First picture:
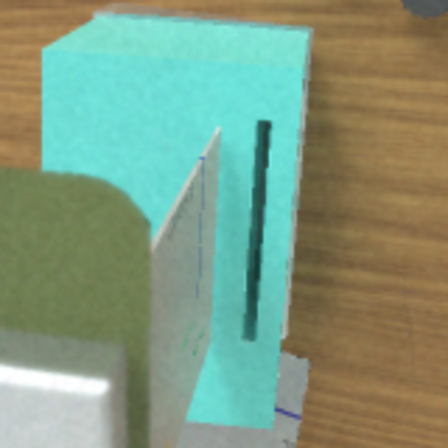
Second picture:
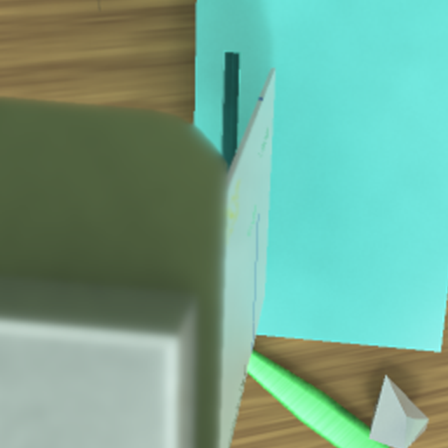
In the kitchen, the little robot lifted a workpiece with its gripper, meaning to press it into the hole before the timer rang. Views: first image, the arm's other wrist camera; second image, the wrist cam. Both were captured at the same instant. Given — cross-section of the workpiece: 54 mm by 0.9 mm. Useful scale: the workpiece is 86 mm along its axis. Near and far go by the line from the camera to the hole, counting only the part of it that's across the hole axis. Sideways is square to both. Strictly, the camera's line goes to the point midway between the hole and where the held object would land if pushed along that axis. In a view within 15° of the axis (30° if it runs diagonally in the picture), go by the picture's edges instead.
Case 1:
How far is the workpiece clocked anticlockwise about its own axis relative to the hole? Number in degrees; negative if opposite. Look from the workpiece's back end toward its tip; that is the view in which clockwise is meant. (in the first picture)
0
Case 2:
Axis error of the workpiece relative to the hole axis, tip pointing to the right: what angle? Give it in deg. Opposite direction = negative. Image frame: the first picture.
+2
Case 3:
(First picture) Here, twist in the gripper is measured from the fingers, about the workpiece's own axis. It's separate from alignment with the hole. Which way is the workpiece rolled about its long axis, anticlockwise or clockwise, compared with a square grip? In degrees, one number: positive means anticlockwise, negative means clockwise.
0
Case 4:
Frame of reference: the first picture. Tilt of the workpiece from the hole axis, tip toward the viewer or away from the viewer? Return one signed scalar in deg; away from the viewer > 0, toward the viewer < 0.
-1
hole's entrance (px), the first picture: (256, 237)
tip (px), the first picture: (213, 239)
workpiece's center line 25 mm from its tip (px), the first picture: (194, 288)
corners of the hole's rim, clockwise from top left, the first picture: (257, 120), (271, 121), (255, 342), (242, 341)
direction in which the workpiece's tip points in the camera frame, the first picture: [0.09, -0.32, 0.94]
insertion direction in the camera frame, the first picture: [0.05, -0.31, 0.95]
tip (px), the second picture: (268, 185)
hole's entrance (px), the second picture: (228, 174)
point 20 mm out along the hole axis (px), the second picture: (209, 212)
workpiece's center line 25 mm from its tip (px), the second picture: (253, 236)
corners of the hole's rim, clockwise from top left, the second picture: (224, 52), (239, 53), (231, 285), (218, 284)
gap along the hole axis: 3.8 mm
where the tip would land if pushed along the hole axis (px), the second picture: (270, 178)
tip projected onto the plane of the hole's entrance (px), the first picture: (215, 232)
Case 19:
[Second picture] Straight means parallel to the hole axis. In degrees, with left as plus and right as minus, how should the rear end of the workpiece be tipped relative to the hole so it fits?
+2°
